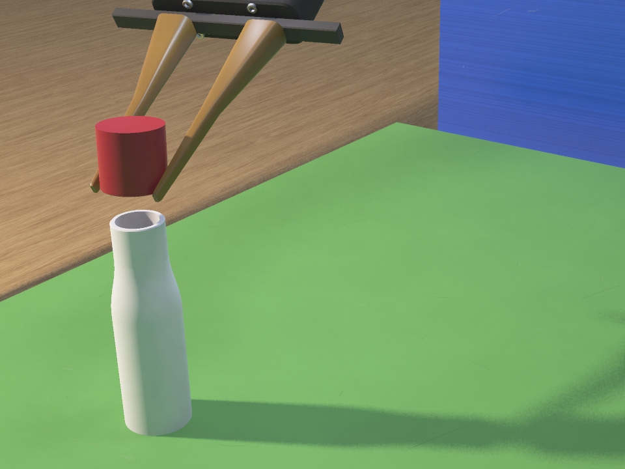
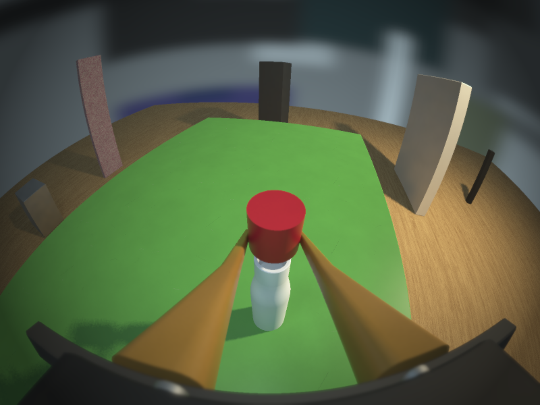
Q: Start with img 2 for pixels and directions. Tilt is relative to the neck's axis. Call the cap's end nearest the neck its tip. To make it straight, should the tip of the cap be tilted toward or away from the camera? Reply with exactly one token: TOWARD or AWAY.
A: TOWARD

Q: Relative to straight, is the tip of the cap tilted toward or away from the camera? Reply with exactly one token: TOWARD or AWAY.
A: AWAY

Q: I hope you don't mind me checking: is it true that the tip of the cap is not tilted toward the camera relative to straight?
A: Yes

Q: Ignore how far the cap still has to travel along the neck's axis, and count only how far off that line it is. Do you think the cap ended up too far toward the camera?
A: Yes
